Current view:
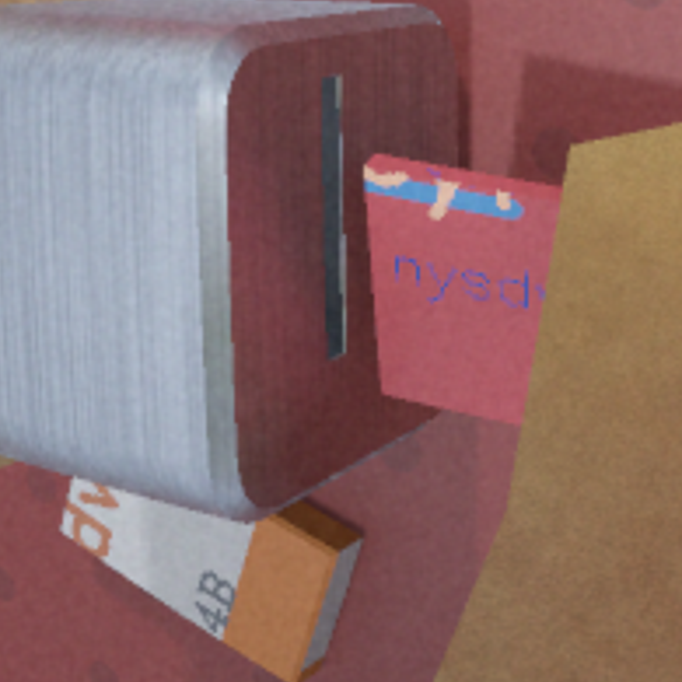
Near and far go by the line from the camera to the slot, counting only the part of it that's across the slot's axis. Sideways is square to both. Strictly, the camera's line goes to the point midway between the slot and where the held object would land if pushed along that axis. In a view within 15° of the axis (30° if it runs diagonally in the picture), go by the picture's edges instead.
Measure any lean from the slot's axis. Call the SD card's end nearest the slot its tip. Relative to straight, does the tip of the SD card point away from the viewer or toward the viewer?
toward
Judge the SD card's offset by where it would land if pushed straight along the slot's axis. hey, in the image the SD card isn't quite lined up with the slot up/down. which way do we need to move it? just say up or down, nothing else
up
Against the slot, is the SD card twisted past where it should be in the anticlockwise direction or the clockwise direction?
anticlockwise
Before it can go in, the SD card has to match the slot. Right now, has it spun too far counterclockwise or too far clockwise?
counterclockwise
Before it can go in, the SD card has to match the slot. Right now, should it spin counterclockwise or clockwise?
clockwise
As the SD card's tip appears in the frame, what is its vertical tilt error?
Tip tilted up
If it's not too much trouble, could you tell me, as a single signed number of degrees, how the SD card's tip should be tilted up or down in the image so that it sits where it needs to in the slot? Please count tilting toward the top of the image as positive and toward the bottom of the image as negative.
-5°
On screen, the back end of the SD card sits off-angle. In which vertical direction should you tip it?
Up
